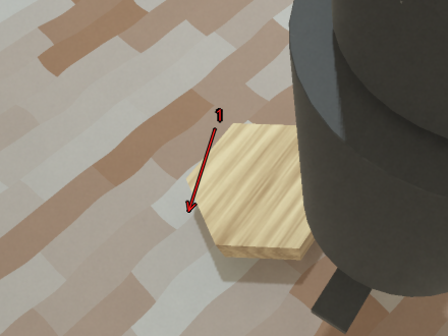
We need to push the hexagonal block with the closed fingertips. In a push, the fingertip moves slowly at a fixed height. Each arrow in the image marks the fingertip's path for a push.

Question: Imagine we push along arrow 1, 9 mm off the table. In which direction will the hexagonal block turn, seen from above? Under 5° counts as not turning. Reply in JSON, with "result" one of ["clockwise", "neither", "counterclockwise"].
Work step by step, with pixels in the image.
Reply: The push goes from [214, 129] to [188, 210].
In the image, it goes mostly down.
The center of mass is at [266, 190].
The push's line passes left of the center of mass.
Pushing down, left of the center of mass, turns it counterclockwise.
Answer: {"result": "counterclockwise"}
